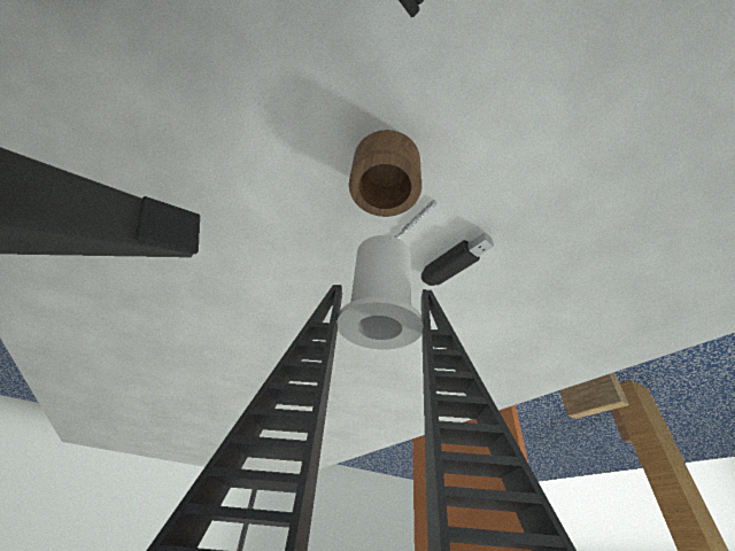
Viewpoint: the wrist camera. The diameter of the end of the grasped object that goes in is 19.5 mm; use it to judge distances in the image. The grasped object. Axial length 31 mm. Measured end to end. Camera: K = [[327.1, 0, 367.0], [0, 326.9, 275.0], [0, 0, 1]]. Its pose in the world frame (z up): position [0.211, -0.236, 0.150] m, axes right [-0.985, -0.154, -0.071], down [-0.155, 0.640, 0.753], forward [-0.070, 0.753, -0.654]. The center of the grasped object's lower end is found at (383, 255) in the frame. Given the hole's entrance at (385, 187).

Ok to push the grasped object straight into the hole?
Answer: Yes. It's lined up and straight, so guide it straight in.

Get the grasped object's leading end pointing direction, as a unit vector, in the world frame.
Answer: [0.00, 0.00, -1.00]

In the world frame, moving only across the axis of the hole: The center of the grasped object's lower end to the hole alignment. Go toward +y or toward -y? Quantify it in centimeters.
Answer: +y, 0.14 cm

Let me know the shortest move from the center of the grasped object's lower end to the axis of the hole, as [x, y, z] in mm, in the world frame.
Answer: [0.8, 1.4, 0.0]

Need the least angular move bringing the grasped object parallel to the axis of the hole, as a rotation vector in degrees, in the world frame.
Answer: [0, 0, 0]
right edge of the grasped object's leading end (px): (410, 256)
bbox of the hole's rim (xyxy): [358, 164, 411, 209]
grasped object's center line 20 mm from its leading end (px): (381, 298)
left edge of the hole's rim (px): (358, 186)
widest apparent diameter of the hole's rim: 52 px
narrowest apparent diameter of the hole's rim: 45 px
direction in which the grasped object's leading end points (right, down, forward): [0.07, -0.75, 0.65]
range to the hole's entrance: 15.5 cm
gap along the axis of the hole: 4.44 cm
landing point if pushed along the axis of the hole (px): (387, 185)
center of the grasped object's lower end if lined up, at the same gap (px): (380, 257)
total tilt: 0 deg
